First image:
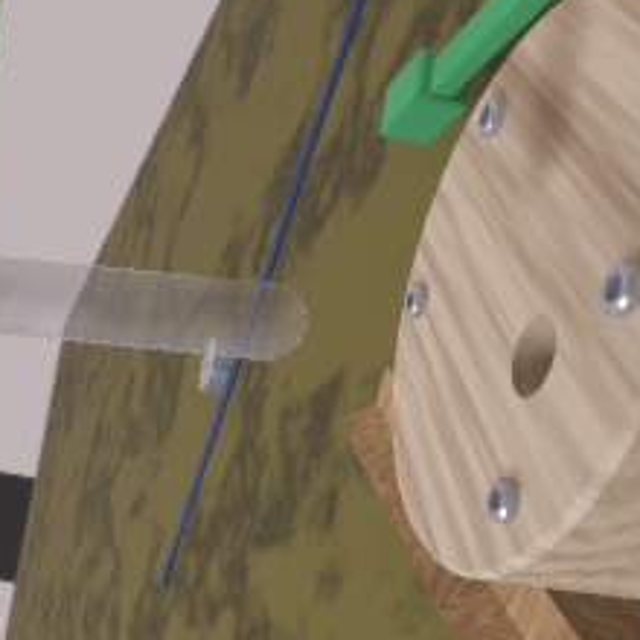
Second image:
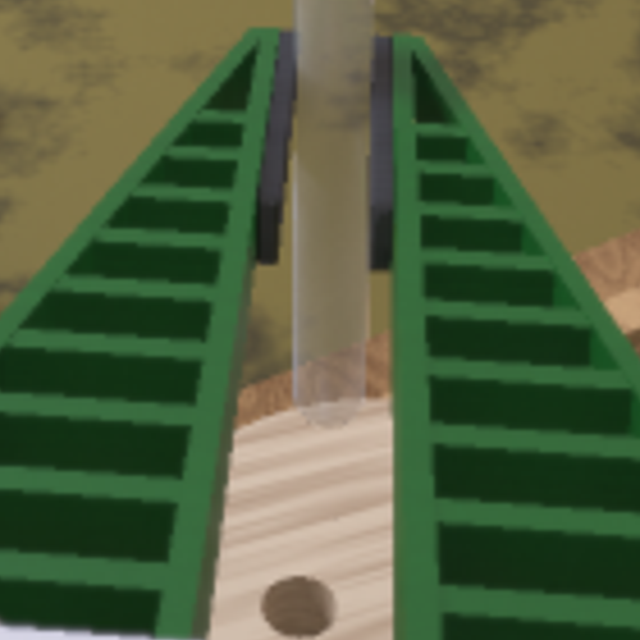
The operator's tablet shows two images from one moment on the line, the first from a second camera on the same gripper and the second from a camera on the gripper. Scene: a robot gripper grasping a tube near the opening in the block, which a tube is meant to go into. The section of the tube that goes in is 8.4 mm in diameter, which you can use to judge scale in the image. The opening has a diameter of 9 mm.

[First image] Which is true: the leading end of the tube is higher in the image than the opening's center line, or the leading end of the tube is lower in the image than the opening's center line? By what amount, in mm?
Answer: higher, 0.5 mm
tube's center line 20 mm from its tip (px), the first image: (126, 307)
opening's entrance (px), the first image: (533, 356)
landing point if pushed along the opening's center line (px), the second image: (322, 590)
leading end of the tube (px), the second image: (328, 419)

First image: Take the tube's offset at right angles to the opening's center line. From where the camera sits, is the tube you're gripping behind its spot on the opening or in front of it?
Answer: Behind

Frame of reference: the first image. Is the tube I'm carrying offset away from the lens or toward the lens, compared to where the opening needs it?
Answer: It's offset away from the lens.
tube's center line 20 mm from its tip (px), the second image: (330, 265)
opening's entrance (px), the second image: (299, 606)
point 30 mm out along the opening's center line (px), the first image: (252, 324)
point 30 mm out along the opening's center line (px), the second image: (305, 385)
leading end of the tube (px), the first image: (304, 325)
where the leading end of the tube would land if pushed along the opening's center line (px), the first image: (518, 349)

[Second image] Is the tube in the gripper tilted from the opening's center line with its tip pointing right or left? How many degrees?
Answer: right, 0.9 degrees
